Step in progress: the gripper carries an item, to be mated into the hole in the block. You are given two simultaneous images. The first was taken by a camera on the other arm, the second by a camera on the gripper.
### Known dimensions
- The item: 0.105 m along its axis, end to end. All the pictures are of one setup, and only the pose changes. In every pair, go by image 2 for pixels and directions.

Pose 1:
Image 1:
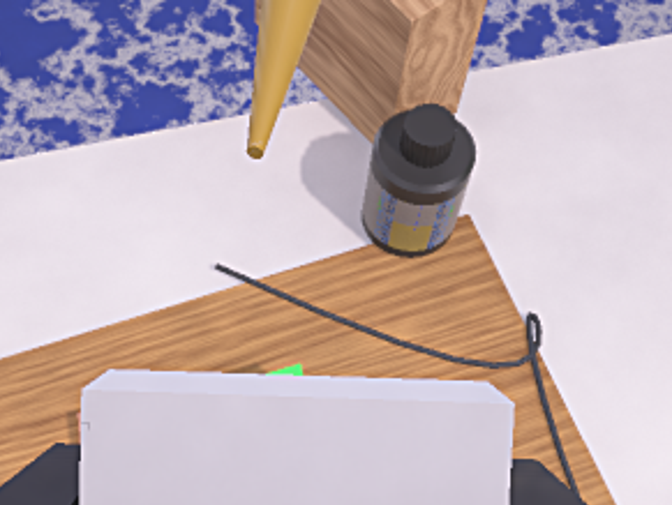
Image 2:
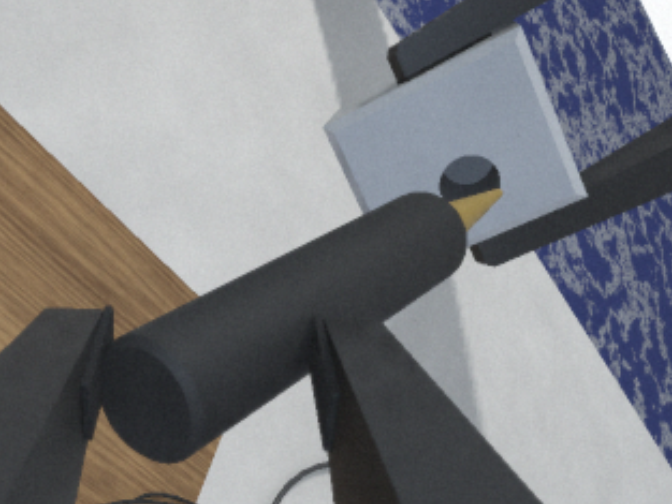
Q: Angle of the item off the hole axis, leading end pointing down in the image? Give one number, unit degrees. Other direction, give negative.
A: -3

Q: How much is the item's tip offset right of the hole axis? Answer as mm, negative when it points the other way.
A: 4.4
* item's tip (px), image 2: (498, 193)

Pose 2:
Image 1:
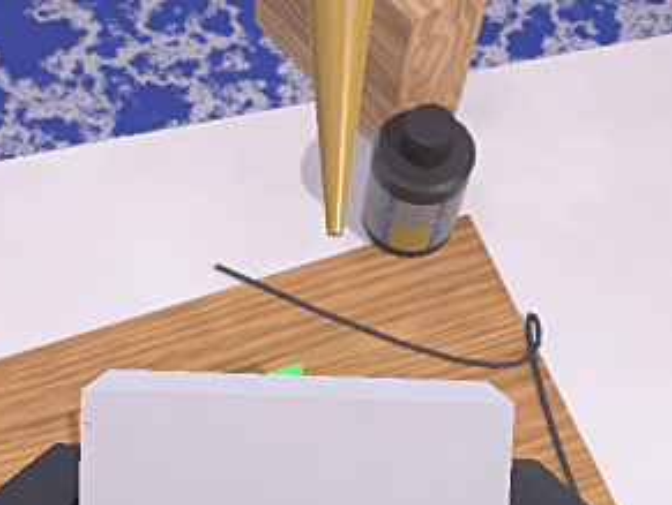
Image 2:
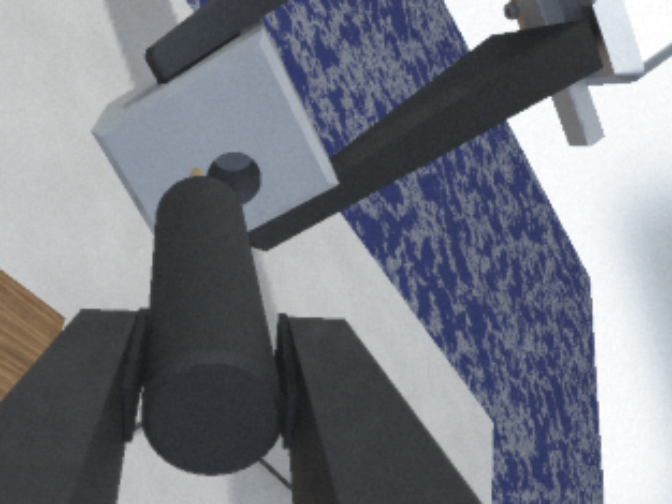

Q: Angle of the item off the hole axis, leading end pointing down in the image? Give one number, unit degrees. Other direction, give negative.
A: 0

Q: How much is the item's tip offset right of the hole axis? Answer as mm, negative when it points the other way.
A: -8.1
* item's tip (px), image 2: (196, 171)

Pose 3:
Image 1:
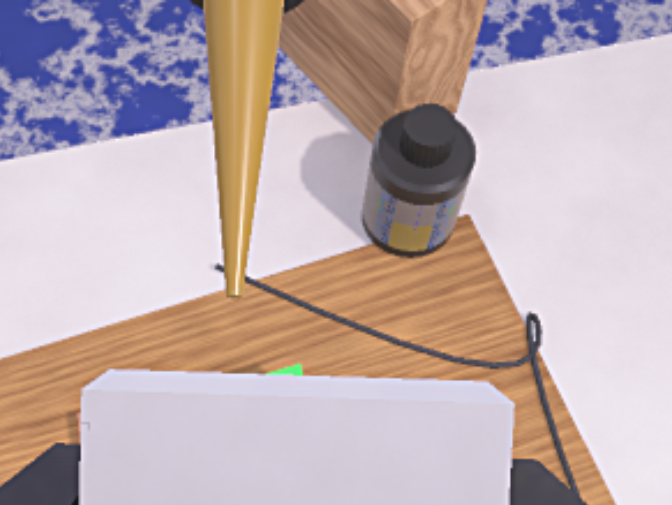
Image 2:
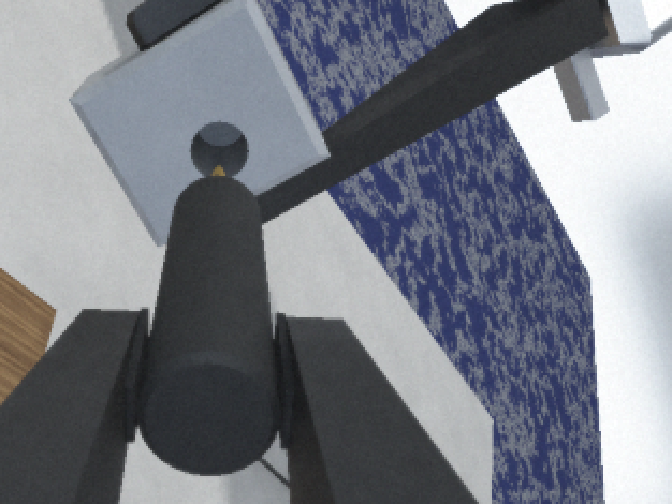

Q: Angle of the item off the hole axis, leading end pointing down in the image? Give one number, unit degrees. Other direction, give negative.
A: 0

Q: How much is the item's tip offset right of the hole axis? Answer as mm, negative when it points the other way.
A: -0.1
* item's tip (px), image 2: (218, 170)
